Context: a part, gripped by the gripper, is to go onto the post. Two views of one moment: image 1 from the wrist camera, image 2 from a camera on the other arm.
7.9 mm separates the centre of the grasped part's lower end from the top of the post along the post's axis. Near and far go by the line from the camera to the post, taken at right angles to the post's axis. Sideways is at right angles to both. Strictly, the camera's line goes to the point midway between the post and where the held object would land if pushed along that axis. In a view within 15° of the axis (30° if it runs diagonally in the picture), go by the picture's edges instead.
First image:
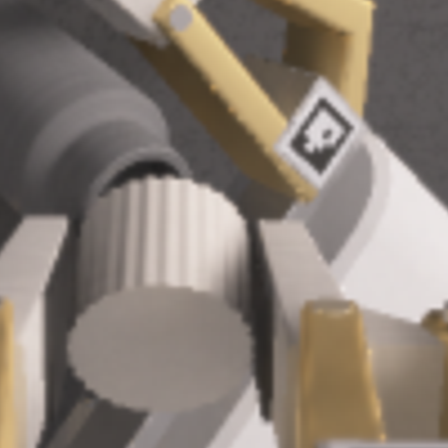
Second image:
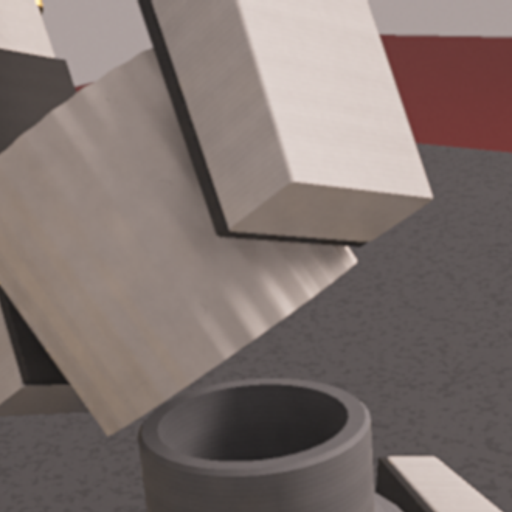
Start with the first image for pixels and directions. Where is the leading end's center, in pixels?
(163, 243)
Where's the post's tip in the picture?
(137, 206)
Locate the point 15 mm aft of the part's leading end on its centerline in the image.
(162, 309)
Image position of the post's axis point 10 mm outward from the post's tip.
(171, 238)
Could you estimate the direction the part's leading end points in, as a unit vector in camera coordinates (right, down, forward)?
[-0.02, -0.64, 0.76]
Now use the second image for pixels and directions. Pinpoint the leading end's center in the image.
(230, 348)
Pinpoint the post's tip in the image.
(252, 420)
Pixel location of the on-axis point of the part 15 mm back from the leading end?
(132, 209)
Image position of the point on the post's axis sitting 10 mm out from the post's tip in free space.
(243, 318)
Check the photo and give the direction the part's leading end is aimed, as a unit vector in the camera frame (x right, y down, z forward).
[0.58, 0.81, 0.06]
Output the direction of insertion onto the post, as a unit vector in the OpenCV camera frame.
[0.12, 0.90, 0.42]
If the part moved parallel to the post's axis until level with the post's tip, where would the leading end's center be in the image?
(237, 429)
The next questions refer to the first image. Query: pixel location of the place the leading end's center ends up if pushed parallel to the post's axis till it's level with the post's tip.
(137, 218)
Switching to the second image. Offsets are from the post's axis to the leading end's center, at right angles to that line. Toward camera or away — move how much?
1.8 mm away from the camera.
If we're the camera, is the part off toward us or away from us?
toward us
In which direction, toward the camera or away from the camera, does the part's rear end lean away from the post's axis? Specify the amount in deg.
17.7° away
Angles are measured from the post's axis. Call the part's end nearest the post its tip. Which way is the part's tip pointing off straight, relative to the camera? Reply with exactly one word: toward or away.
toward
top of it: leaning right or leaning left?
left
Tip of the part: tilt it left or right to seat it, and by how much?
Left by 29.6°
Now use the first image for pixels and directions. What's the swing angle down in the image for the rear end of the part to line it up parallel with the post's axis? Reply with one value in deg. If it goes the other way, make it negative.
-29.2
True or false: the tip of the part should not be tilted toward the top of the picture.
True
